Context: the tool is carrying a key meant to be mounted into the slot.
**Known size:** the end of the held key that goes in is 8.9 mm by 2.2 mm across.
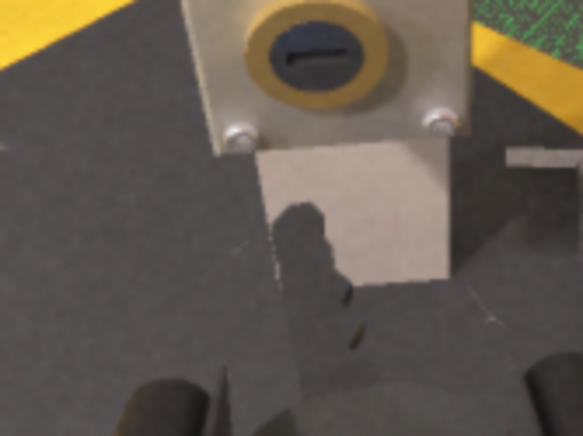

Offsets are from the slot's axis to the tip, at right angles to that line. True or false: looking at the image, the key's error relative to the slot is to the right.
False
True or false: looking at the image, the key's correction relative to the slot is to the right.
True
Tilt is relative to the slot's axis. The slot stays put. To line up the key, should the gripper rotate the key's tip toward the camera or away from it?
Rotate the tip 9° toward the camera.
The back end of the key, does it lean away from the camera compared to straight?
No
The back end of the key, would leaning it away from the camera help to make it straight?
Yes
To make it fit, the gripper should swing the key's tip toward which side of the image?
Right
